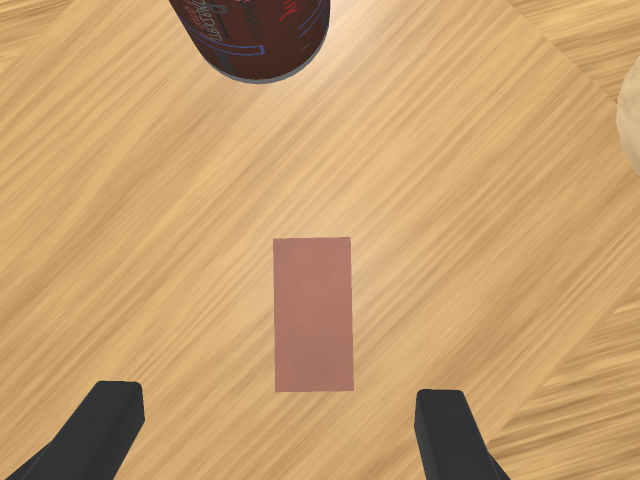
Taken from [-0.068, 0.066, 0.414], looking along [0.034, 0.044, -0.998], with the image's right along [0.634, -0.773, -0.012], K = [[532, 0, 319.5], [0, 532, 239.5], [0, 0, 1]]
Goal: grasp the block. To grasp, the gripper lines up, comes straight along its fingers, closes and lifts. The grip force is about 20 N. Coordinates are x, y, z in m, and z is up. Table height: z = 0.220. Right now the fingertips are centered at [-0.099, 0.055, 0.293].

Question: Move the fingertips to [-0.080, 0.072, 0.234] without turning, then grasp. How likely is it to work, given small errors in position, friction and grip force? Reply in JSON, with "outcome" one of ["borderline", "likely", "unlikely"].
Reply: {"outcome": "borderline"}
